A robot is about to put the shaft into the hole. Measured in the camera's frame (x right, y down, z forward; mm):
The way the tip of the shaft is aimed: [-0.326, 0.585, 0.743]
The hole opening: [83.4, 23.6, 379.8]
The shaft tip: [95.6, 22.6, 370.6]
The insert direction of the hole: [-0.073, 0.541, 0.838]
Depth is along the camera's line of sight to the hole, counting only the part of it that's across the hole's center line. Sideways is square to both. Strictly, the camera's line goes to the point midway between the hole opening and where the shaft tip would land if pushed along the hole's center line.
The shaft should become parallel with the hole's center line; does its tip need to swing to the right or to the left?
right
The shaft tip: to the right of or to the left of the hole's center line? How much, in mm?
right, 12.1 mm
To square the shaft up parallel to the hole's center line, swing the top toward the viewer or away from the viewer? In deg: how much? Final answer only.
toward, 12 degrees
